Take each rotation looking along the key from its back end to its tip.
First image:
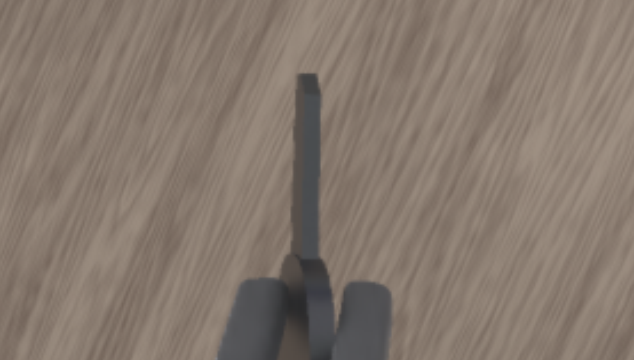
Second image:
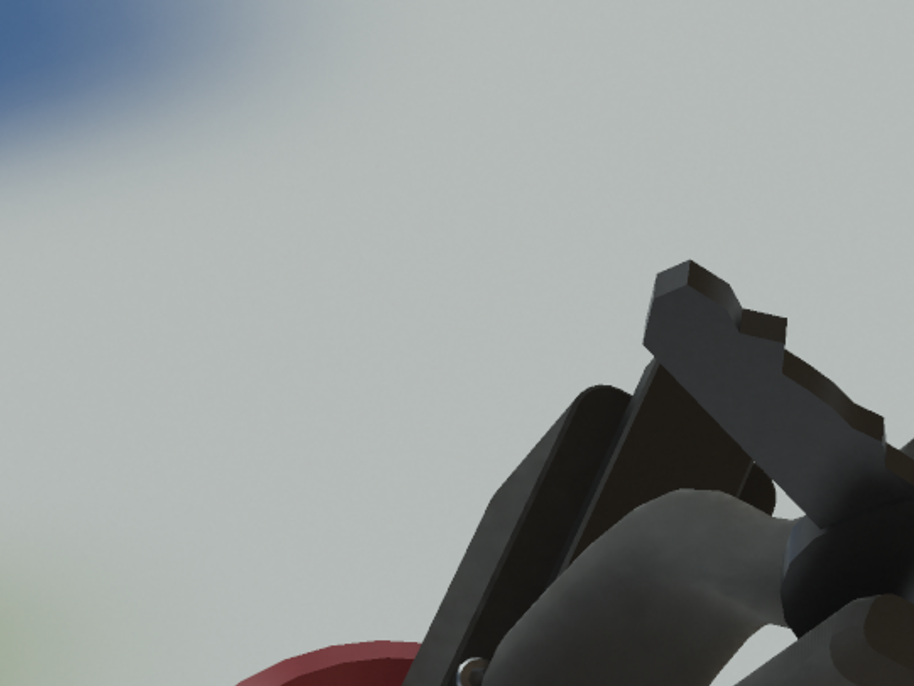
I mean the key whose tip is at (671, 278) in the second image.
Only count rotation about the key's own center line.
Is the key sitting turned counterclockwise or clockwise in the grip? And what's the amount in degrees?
Clockwise, 20°
